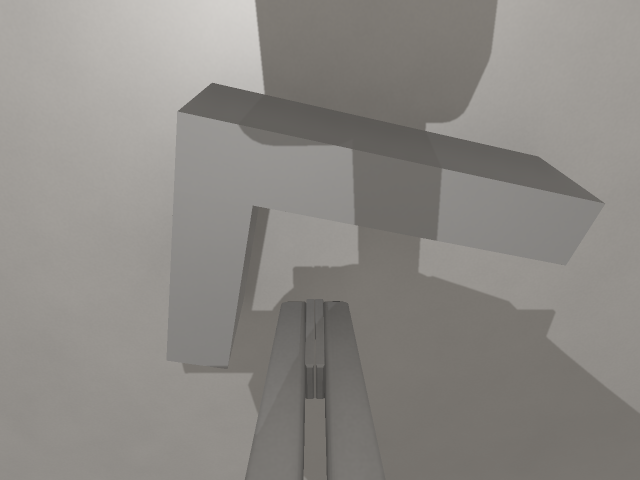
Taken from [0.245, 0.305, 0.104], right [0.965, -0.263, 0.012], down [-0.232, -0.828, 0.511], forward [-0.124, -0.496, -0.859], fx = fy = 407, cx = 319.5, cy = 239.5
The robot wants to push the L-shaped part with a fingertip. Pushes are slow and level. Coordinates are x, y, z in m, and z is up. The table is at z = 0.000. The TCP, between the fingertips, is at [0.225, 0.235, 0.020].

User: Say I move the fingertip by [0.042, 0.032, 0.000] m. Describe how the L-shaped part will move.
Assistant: It slides, and turns counterclockwise by about 20° (seen from above).

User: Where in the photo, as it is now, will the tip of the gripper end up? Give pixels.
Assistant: [462, 162]
